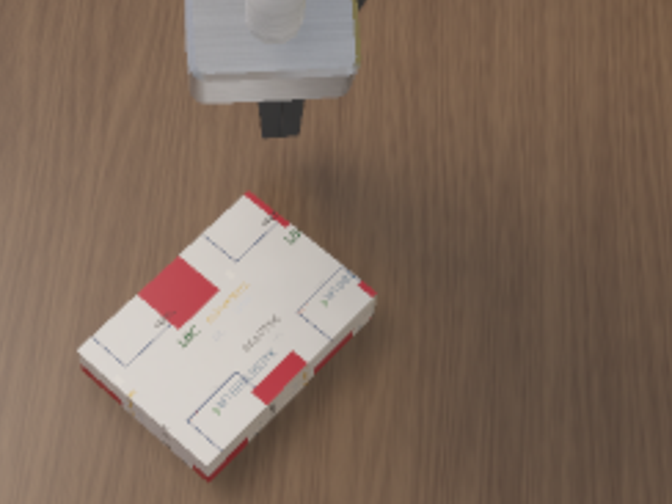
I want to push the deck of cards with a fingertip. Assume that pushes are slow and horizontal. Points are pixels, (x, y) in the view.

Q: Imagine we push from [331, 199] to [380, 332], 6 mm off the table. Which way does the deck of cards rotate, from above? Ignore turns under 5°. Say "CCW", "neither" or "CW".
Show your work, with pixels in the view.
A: In the view, it goes mostly down.
The center of mass is at [229, 332].
The push's line passes right of the center of mass.
Pushing down, right of the center of mass, turns it clockwise.
Answer: CW
